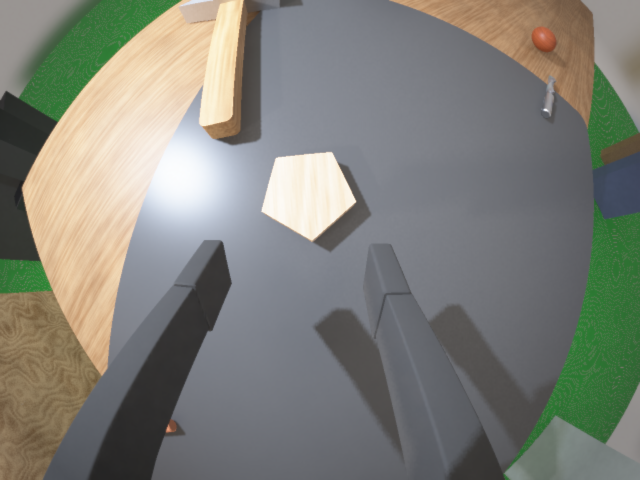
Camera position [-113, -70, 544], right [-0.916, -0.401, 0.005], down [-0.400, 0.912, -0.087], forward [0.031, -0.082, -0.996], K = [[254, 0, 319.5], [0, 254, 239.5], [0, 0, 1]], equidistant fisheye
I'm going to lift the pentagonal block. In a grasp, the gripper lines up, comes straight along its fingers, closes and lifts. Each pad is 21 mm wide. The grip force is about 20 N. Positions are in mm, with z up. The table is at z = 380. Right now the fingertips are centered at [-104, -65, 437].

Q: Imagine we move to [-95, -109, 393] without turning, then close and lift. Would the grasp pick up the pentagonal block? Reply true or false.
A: false

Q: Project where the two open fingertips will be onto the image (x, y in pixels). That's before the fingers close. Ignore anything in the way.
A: [269, 192] and [365, 194]

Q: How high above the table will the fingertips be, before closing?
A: 13 mm

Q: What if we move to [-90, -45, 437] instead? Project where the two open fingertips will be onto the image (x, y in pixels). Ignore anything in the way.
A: [187, 288] and [316, 295]

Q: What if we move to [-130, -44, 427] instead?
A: [266, 324] and [391, 325]
